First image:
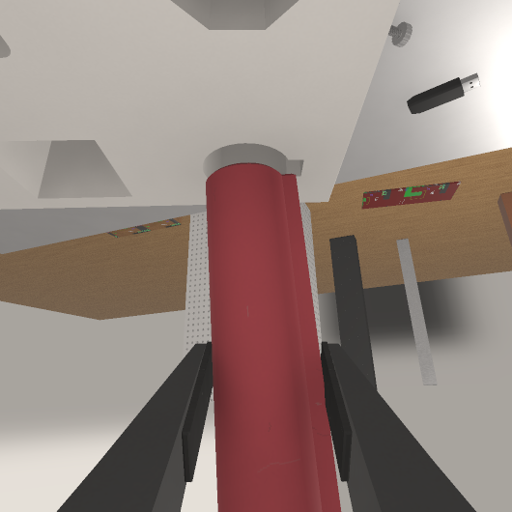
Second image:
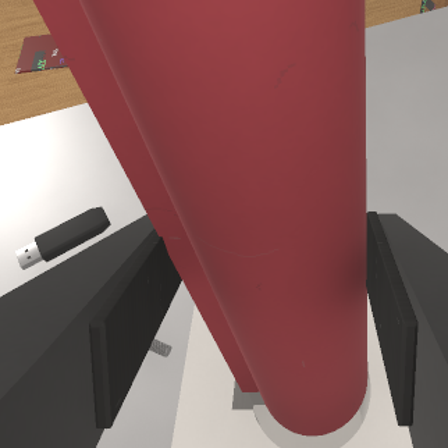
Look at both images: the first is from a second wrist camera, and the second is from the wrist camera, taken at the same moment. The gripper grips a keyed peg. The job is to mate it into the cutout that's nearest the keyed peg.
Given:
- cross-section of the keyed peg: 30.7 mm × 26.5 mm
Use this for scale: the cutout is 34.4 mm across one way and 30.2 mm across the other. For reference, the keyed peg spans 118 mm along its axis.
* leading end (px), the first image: (244,180)
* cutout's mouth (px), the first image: (246,169)
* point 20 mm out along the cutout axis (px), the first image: (247,222)
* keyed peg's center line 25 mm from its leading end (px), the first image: (249,249)
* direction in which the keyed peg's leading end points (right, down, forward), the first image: [-0.10, -0.93, 0.35]
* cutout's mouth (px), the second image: (310,385)
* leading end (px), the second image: (314,376)
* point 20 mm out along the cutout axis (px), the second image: (309,361)
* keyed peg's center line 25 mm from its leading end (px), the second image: (305,336)
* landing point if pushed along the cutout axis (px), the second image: (314,381)
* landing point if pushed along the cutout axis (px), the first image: (244,171)
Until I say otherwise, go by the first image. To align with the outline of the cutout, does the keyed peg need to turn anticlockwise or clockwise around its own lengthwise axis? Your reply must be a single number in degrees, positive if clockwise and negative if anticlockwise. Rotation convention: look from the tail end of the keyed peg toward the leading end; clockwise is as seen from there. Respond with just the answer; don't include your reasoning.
1
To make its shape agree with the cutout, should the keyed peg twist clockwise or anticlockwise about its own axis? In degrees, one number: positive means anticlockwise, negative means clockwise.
-1
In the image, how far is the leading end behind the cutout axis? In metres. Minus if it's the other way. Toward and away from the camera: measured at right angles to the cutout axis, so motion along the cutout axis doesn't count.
0.001
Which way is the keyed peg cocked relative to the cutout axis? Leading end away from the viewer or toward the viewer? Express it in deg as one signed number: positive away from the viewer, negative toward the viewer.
-3
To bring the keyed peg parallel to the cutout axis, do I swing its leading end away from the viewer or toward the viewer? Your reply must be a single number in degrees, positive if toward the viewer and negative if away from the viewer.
-3
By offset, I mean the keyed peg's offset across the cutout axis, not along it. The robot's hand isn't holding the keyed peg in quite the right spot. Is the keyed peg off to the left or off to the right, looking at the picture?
It's off to the left.
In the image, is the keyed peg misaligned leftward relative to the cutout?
Yes
